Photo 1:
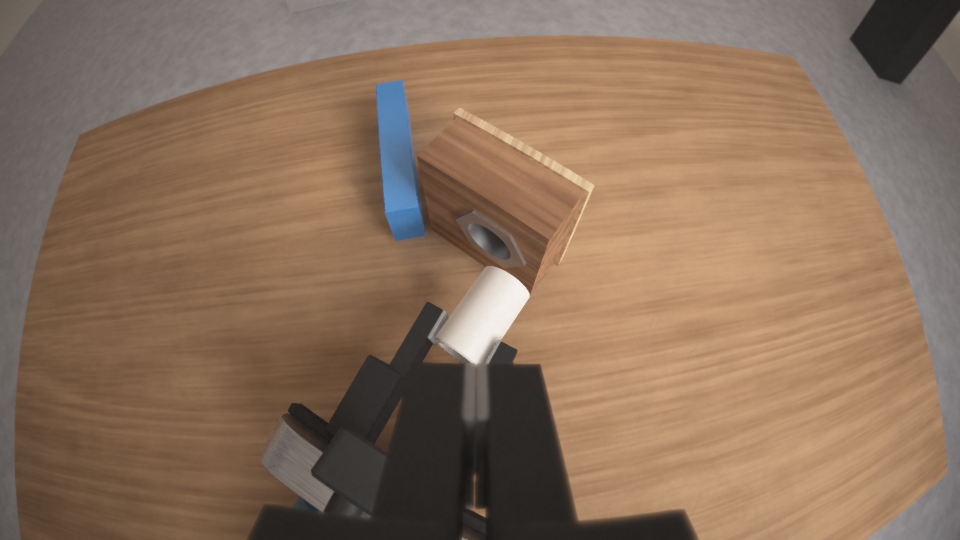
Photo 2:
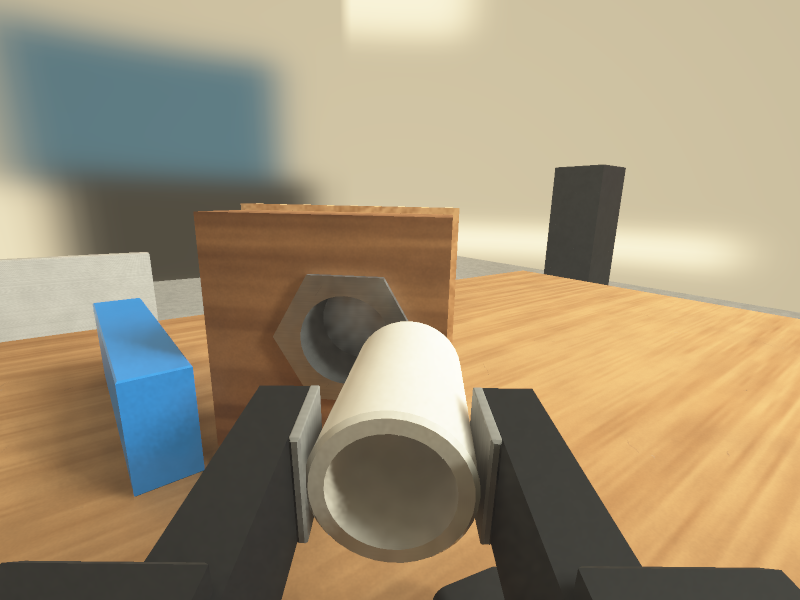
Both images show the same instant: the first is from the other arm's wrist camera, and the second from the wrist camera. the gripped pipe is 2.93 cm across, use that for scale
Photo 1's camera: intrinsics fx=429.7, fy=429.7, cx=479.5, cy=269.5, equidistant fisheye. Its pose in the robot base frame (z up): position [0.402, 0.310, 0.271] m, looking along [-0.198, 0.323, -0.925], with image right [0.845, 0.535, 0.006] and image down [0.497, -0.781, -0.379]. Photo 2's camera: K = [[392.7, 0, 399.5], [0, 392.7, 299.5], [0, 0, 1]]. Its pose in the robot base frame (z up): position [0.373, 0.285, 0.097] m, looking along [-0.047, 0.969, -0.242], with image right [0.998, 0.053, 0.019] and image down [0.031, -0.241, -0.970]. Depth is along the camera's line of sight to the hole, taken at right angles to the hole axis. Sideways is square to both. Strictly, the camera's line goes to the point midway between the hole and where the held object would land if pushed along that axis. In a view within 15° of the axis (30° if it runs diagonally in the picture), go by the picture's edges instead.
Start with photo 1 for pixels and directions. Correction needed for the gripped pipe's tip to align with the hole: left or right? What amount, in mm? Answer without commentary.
21.9 mm left

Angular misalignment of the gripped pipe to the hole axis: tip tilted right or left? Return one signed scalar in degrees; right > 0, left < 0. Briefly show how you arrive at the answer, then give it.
Tip at [506, 283]
30 mm back along its center line: [476, 327]
If it were straight, that would be at [473, 325]
The difference has a component of 2.7 px right
At about 1.89 px/mm, that's 2.7 / 1.89 = 1.4 mm
Its back end leans asin(1.4 / 30) = 3° that way, so its tip points left
=> -3
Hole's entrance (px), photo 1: [489, 242]
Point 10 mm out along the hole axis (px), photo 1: [478, 255]
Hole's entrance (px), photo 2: [344, 341]
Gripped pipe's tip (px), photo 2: [408, 371]
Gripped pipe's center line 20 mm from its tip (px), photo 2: [403, 406]
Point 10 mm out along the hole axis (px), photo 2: [336, 352]
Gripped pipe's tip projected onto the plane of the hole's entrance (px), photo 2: [412, 353]
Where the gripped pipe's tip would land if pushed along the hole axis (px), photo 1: [520, 265]

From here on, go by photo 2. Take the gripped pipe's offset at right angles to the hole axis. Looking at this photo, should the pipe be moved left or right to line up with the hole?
It should be moved left.
